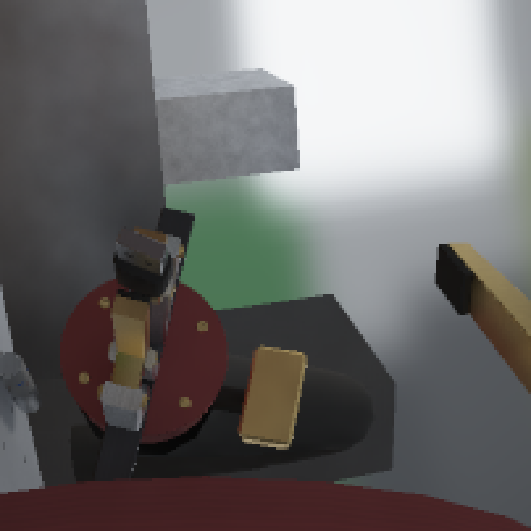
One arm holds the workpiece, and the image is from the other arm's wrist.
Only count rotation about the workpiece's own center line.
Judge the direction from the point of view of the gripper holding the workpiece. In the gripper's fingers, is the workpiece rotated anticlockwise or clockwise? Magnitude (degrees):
10 deg anticlockwise
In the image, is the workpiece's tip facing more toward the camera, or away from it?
toward
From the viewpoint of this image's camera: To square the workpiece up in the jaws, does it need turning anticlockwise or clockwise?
anticlockwise
